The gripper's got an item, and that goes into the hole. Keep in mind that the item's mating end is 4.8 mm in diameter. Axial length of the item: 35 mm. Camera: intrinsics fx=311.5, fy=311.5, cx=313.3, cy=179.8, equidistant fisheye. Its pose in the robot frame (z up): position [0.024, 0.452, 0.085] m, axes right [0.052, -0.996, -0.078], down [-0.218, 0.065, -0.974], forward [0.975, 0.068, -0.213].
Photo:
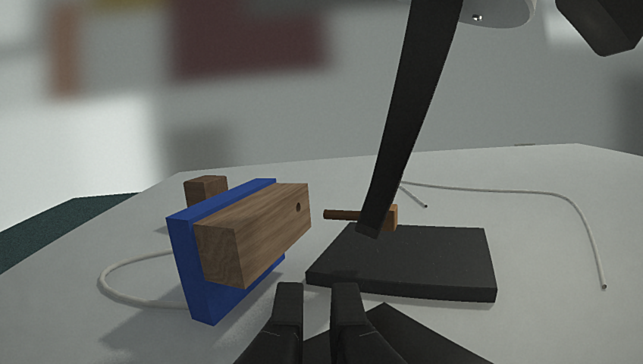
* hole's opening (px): (298, 207)
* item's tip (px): (324, 214)
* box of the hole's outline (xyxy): [296, 202, 300, 213]
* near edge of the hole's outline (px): (296, 207)
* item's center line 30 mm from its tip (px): (386, 217)
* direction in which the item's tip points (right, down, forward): [-0.92, -0.01, 0.39]
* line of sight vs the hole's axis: 65°
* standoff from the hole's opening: 14 mm
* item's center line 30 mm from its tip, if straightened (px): (386, 216)
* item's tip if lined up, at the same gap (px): (324, 208)

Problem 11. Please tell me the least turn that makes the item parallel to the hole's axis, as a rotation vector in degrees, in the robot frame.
[0, 0, 1]

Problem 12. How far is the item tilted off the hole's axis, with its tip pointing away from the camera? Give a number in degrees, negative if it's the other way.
+1

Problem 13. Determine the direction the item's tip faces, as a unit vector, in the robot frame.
[0.33, 0.94, 0.00]

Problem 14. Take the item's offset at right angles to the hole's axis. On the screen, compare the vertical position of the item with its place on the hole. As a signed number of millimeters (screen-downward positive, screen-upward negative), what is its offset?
+3 mm

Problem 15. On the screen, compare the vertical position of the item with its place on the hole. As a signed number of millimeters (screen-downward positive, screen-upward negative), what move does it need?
-3 mm
